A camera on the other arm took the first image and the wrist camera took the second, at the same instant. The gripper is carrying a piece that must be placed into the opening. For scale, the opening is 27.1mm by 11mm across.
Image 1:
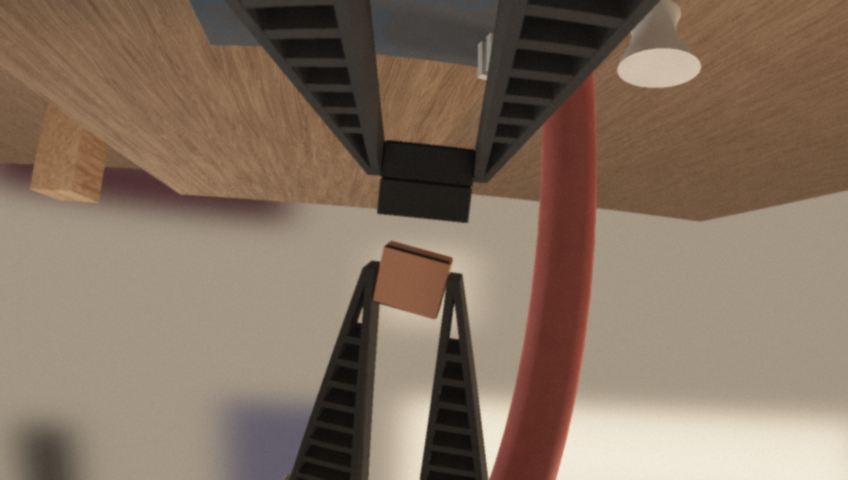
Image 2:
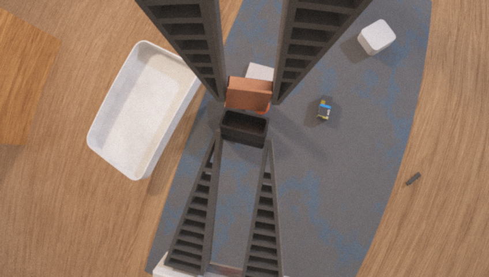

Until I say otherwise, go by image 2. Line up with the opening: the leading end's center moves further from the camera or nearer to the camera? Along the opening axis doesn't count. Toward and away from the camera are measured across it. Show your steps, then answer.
Image 2: leading end at (245, 104), opening at (244, 121)
Image 1: leading end at (419, 250), opening at (422, 215)
Let g be the gap along the axis, d the offset away from image 2's camera, and s the offset to the right in image 2
s ≈ 0.9 mm
In image 2 it looks 10.4 mm out along the axis: 0.41 g + 0.91 d - 0.01 s = 10.4
In image 1 it looks 12.4 mm out along the axis: 0.99 g - 0.14 d - 0.03 s = 12.4
Solving: g = 13.3 mm, d = 5.4 mm
=> nearer
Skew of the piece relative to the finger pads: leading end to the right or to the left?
left
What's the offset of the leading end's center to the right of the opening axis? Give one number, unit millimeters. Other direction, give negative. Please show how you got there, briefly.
Leading end at (245, 104), opening at (244, 121)
Gap along the axis ≈ 13.3 mm
Pushed straight in, it lands at (245, 114)
Its miss has a component of 1.4 px to the right
Scale that way ≈ 1.58 px/mm
Offset = 1.4 / 1.58 = 0.9 mm
=> 0.9
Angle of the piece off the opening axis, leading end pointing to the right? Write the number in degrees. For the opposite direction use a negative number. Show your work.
Leading end at (245, 104)
20 mm back along its center line: (250, 86)
If it were straight, that would be at (245, 86)
The difference has a component of 5.0 px to the right
At about 1.89 px/mm, that's 5.0 / 1.89 = 2.6 mm
Its back end leans asin(2.6 / 20) = 7° that way, so its leading end points to the left
=> -7
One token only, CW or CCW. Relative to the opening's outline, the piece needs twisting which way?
CW
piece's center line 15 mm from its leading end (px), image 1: (410, 289)
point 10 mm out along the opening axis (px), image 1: (419, 244)
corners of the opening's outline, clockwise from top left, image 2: (226, 109), (267, 119), (263, 134), (221, 124)
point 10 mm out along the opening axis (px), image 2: (244, 114)
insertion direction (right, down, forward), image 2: [0.01, 0.36, 0.93]
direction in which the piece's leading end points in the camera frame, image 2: [-0.12, 0.37, 0.92]
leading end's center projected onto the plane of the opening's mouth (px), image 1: (423, 213)
